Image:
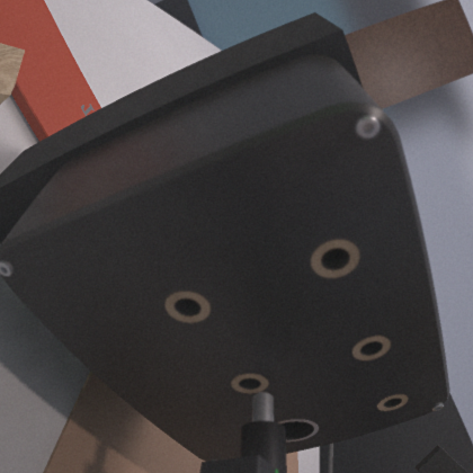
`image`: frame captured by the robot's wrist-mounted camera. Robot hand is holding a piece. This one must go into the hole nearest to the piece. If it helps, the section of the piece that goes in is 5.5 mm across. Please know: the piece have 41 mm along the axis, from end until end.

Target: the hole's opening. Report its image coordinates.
x=249, y=383
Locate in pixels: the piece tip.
x=262, y=395
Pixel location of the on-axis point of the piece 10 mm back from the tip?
x=262, y=426
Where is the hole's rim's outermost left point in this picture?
x=238, y=384
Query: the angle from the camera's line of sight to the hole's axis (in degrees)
57
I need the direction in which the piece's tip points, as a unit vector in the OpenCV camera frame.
[0.00, -0.47, 0.89]
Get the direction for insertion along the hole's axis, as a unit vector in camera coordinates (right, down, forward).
[-0.03, -0.46, 0.89]
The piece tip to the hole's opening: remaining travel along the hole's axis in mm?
4 mm
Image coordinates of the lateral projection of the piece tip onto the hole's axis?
x=250, y=395
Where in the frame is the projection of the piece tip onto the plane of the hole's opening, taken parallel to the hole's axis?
x=262, y=384
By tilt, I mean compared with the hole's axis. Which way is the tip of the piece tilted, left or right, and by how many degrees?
Right, 2 degrees
